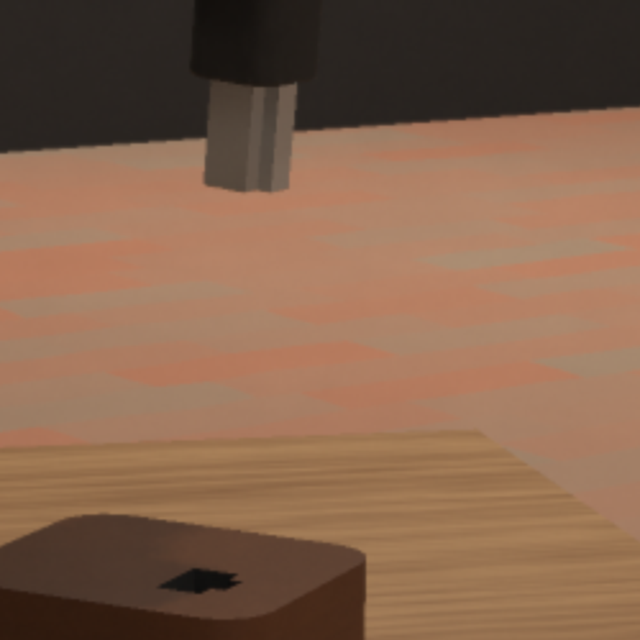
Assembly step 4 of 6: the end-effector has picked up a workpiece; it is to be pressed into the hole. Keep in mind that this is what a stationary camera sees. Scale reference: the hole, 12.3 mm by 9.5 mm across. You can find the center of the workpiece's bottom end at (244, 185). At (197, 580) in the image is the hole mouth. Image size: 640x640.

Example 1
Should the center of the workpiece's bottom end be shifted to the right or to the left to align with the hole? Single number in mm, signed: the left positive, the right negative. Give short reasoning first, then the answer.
Lower end at (244, 185), hole at (197, 580)
Gap along the axis ≈ 57.9 mm
Pushed straight in, it lands at (238, 587)
Its miss has a component of 41.2 px to the right
Scale that way ≈ 7.01 px/mm
Offset = 41.2 / 7.01 = 5.9 mm
Final answer: 5.9
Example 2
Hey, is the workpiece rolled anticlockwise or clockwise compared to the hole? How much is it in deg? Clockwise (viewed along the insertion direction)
Clockwise, 3°
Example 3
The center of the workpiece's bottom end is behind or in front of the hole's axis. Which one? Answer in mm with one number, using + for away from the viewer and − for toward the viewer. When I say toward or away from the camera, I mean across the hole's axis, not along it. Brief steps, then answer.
Lower end at (244, 185), hole at (197, 580)
Gap along the axis ≈ 57.9 mm
Pushed straight in, it lands at (238, 587)
Its miss has a component of 6.4 px toward the viewer
Scale that way ≈ 1.85 px/mm
Offset = 6.4 / 1.85 = 3.5 mm
Final answer: -3.5
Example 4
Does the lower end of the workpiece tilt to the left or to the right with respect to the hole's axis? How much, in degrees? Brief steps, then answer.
Lower end at (244, 185)
20 mm back along its center line: (256, 40)
If it were straight, that would be at (247, 39)
The difference has a component of 9.1 px to the right
At about 7.35 px/mm, that's 9.1 / 7.35 = 1.2 mm
Its tail end leans asin(1.2 / 20) = 3° that way, so its lower end points to the left
Final answer: Left, 3°
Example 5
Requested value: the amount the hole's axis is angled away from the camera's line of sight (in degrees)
75°
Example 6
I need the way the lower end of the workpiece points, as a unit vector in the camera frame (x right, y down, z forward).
[-0.11, 0.95, 0.28]
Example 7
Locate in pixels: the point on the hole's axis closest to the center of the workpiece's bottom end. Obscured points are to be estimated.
(202, 180)
